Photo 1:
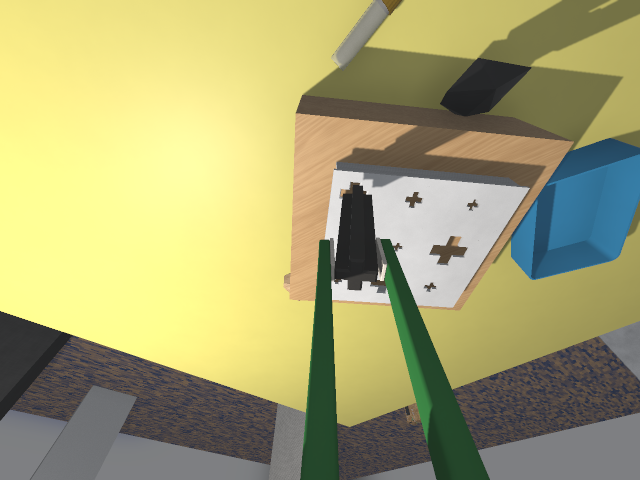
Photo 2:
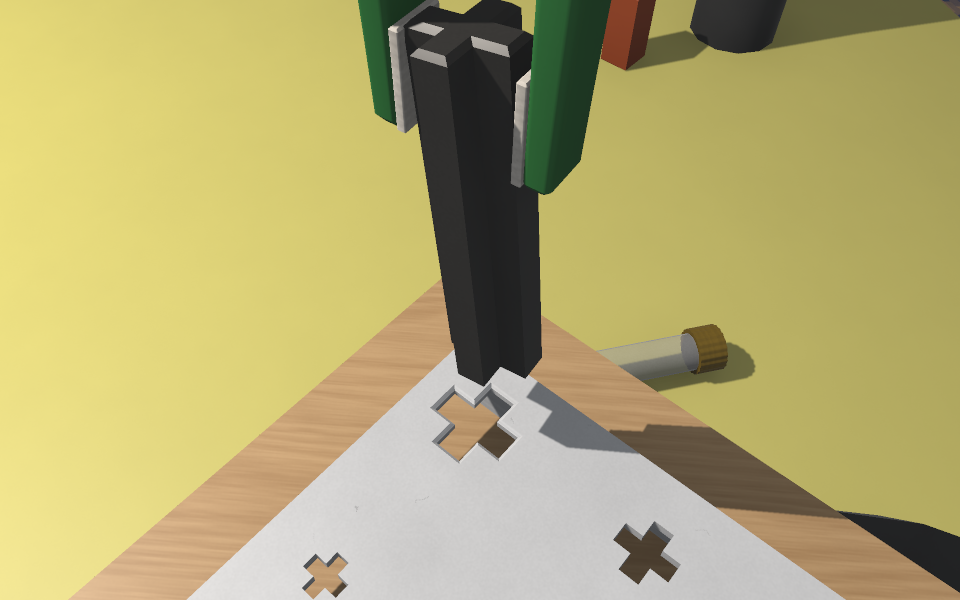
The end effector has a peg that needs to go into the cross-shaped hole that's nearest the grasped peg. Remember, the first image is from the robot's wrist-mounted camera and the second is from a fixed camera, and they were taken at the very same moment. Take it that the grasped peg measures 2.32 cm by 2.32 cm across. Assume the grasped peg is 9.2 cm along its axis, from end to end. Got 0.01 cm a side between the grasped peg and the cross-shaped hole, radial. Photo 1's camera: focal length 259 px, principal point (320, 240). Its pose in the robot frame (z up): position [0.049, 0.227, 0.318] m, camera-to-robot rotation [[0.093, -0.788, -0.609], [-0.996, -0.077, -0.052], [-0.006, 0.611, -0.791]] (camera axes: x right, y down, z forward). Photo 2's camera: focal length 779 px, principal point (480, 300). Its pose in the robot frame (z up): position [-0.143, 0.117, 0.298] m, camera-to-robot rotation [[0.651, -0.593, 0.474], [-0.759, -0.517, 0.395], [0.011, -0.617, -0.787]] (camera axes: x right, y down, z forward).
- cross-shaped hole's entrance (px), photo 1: (353, 194)
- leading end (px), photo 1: (356, 197)
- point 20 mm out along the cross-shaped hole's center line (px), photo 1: (356, 205)
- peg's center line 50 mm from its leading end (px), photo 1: (356, 232)
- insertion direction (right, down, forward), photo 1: [0.01, -0.61, 0.79]
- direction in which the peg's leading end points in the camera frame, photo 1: [0.12, -0.59, 0.80]
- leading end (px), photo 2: (496, 352)
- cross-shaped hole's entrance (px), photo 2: (476, 421)
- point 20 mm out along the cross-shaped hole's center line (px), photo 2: (476, 383)
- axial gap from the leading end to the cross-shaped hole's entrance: 22.8 mm
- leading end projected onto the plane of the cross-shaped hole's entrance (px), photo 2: (494, 397)
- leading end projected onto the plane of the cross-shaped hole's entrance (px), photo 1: (354, 185)
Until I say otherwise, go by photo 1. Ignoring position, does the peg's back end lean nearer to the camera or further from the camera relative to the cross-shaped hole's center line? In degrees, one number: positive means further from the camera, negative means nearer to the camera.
-3
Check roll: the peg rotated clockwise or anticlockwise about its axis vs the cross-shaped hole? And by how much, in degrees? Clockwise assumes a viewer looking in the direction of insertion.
anticlockwise, 6°
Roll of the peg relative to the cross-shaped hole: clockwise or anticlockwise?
anticlockwise
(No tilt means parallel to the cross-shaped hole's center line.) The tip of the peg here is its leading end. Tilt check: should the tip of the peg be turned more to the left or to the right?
left
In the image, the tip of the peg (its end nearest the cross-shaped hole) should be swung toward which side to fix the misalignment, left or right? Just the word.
left
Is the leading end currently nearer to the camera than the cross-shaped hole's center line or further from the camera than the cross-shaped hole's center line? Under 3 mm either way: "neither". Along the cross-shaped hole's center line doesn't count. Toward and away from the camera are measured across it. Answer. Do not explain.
nearer
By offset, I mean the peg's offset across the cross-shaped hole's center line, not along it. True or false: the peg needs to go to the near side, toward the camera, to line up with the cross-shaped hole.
False
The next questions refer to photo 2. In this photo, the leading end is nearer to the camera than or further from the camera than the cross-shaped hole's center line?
further
